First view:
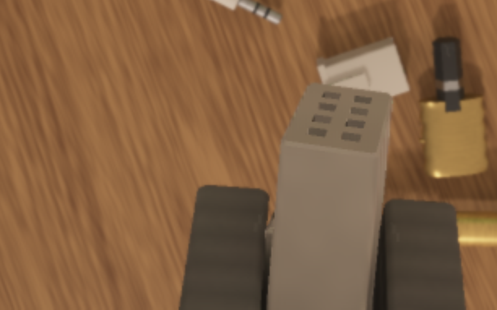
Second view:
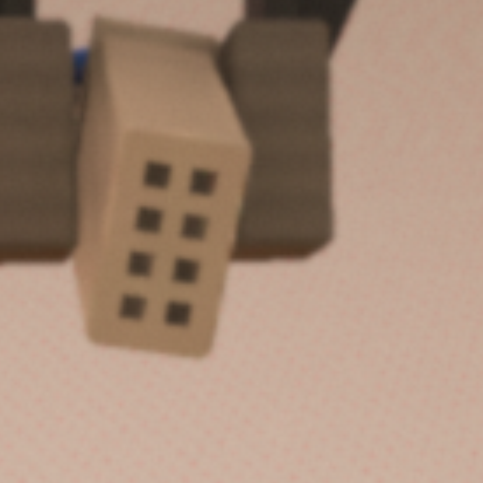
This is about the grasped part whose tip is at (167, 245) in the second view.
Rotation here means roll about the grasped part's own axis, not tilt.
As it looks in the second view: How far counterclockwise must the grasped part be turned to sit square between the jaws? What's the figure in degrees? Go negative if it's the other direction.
10

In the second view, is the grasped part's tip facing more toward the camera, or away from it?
toward

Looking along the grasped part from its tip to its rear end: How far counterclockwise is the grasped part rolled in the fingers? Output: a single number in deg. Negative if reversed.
-10
